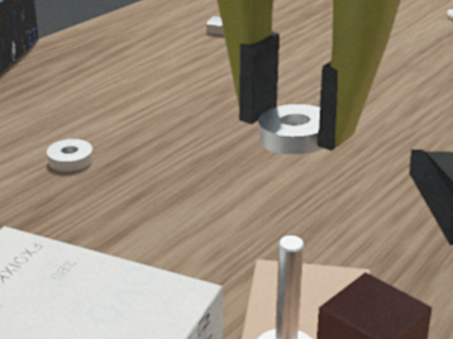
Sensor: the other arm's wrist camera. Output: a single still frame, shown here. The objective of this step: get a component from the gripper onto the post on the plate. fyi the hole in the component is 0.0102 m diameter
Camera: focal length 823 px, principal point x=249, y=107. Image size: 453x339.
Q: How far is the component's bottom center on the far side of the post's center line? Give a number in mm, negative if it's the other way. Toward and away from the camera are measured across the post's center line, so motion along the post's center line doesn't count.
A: -1
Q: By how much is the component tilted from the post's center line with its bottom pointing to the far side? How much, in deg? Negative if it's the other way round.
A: -2
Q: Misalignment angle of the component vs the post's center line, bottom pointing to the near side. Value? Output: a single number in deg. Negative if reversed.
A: 2
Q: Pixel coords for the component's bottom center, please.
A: x=295, y=138
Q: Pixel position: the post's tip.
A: x=291, y=242
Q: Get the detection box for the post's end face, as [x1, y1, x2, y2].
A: [280, 236, 301, 248]
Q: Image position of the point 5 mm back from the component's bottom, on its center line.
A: x=295, y=124
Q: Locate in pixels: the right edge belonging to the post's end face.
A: x=301, y=243
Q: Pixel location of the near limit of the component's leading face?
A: x=294, y=155
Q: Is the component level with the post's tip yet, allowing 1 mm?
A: no
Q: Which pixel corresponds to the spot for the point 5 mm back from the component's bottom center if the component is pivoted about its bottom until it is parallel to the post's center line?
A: x=296, y=125
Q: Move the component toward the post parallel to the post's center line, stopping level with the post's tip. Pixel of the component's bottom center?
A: x=290, y=243
